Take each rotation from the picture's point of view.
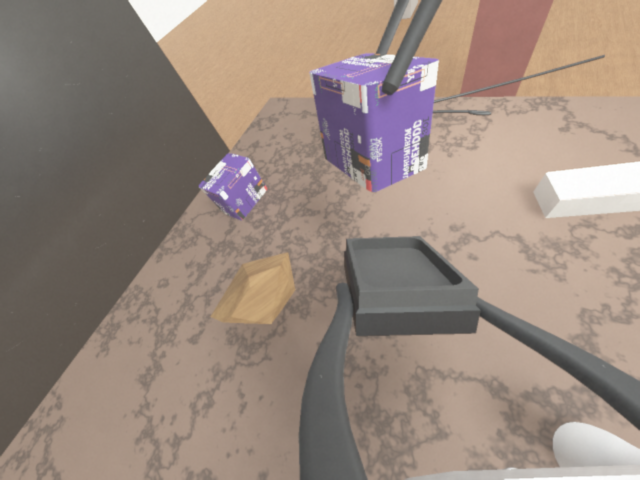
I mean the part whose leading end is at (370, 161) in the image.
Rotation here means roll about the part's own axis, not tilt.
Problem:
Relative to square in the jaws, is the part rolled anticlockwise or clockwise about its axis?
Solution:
Anticlockwise
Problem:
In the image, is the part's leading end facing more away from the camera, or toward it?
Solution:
Away
